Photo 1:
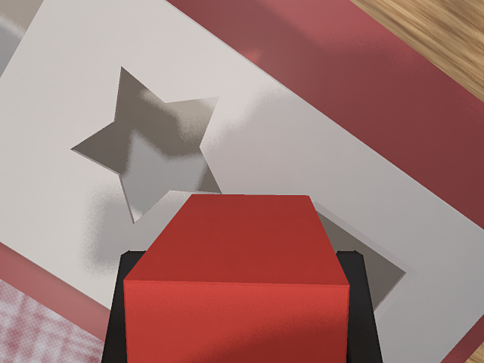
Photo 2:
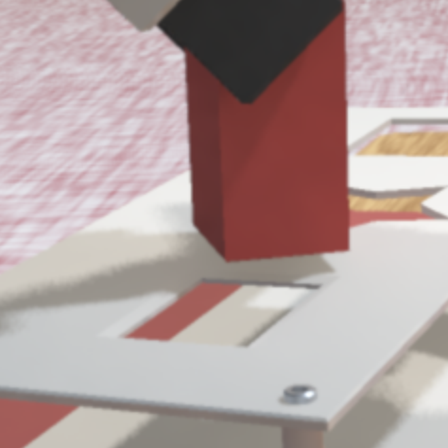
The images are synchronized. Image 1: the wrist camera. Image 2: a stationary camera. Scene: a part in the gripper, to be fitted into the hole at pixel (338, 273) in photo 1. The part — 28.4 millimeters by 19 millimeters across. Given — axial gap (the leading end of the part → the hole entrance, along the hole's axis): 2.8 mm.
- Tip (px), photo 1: (249, 232)
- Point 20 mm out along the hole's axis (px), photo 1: (357, 311)
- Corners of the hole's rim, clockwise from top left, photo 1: (316, 211), (407, 274), (359, 331), (270, 272)
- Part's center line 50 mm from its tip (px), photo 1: (236, 338)
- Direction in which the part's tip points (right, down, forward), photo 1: [0.05, -0.18, 0.98]
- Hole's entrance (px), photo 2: (222, 305)
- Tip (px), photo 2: (267, 238)
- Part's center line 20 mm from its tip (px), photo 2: (263, 112)
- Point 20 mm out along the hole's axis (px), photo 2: (212, 170)
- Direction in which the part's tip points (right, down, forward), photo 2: [0.07, 0.96, 0.28]
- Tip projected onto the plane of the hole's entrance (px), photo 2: (268, 255)
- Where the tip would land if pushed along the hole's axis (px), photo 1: (249, 228)
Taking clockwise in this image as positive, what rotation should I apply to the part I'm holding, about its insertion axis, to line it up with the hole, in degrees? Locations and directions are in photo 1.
+35°
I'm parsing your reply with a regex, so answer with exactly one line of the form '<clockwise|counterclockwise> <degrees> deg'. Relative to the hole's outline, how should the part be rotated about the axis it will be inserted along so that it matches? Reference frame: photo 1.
clockwise 35 deg
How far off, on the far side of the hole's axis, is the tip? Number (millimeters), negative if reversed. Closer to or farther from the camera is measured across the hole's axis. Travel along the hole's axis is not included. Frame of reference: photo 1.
-18.0
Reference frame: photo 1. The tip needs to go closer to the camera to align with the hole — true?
No
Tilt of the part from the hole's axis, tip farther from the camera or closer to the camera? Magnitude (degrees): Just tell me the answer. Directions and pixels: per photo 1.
Farther, 3°
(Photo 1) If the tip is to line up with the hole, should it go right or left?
Right
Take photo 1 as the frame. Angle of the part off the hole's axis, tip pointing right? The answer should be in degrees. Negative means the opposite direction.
2
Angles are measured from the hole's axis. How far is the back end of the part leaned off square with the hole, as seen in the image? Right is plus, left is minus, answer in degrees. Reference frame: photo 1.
-2°
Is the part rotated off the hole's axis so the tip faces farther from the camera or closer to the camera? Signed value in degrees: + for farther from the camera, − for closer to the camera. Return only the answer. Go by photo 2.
-3
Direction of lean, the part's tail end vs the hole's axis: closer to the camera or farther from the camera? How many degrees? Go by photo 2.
Farther, 3°
